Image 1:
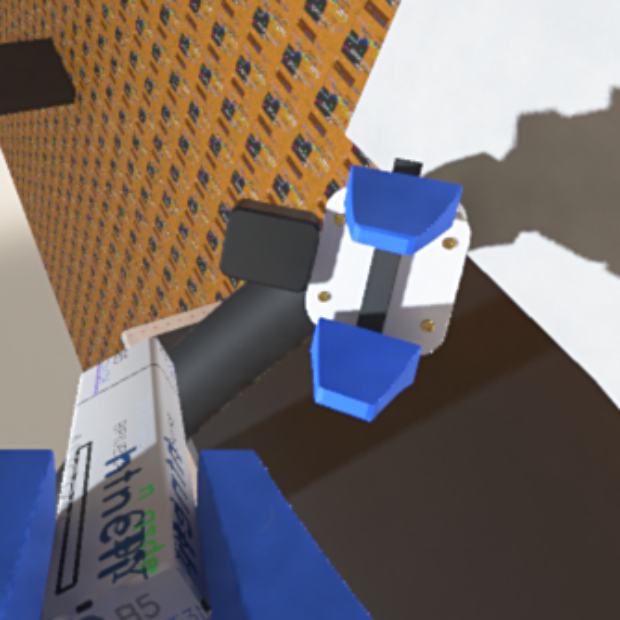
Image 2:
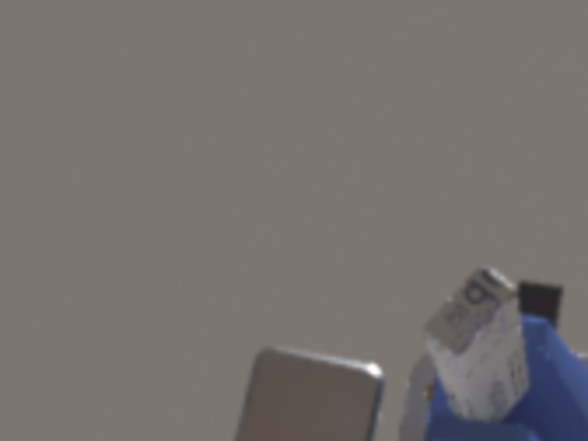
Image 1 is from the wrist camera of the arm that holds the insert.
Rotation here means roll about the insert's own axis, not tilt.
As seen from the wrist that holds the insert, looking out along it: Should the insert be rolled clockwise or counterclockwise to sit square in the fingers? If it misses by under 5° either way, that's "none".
clockwise

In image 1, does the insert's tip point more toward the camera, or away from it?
away
